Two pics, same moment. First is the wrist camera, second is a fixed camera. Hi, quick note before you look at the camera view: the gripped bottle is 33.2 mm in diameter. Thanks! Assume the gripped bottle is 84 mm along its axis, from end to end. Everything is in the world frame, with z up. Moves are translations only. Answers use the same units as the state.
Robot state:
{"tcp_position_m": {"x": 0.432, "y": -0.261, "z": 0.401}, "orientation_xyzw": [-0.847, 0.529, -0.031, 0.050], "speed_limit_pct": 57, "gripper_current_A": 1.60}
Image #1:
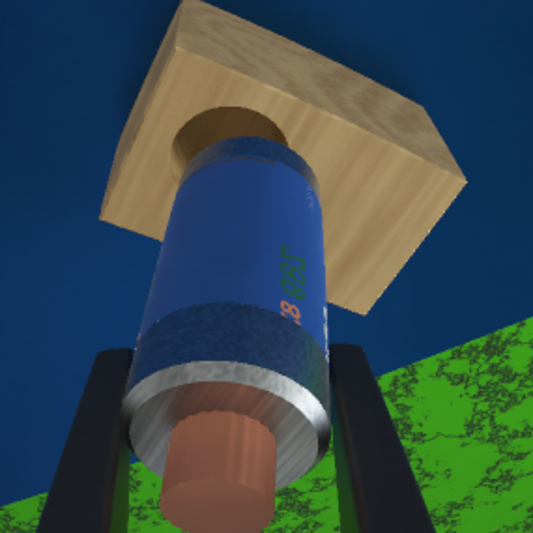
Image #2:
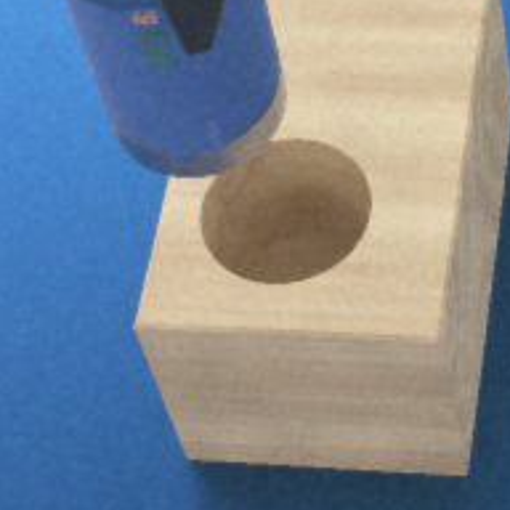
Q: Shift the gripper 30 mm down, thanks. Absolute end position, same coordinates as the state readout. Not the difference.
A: {"x": 0.432, "y": -0.261, "z": 0.371}
